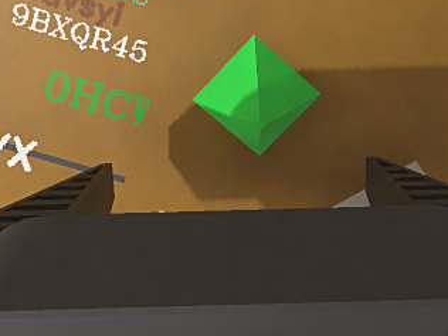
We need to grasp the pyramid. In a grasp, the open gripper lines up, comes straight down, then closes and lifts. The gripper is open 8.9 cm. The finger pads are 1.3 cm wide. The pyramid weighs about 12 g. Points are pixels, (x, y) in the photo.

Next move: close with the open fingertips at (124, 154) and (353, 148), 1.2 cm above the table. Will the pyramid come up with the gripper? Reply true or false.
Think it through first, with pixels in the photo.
Way in: clear.
The fingers overlap it by 0.5 cm from their tips.
They meet a corner or a slope.
That's too steep for friction to hold.
Answer: false
